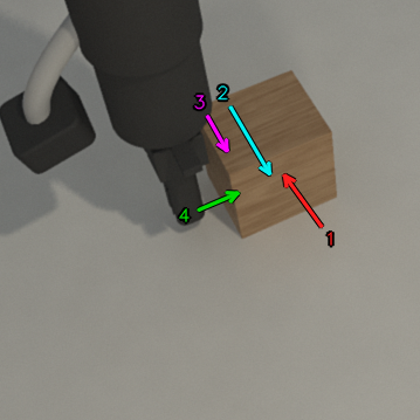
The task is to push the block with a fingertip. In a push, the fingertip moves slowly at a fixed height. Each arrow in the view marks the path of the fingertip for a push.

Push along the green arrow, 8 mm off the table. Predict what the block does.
It slides along with almost no turn.
